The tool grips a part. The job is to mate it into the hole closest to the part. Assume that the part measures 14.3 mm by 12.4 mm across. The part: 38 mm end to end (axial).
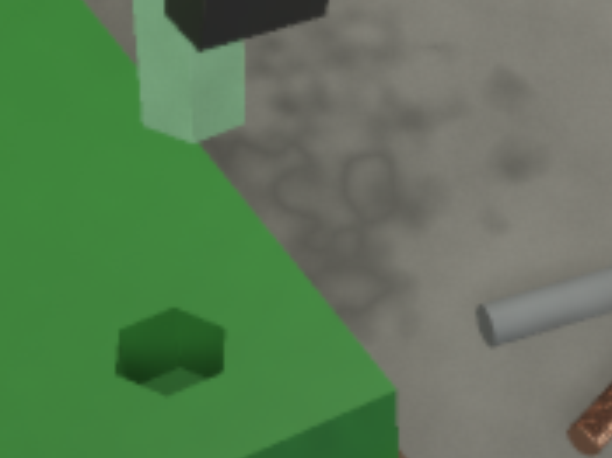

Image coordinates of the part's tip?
[194, 105]

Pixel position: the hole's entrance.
[170, 351]

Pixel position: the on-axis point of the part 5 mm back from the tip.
[192, 73]

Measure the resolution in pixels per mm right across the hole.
7.4

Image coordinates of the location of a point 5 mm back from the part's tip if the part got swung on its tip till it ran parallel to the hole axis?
[191, 73]

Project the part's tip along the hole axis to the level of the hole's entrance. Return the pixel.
[216, 356]

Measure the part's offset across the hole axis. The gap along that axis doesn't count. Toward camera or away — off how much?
1.9 mm toward the camera.

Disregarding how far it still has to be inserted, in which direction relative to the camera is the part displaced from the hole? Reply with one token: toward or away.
toward
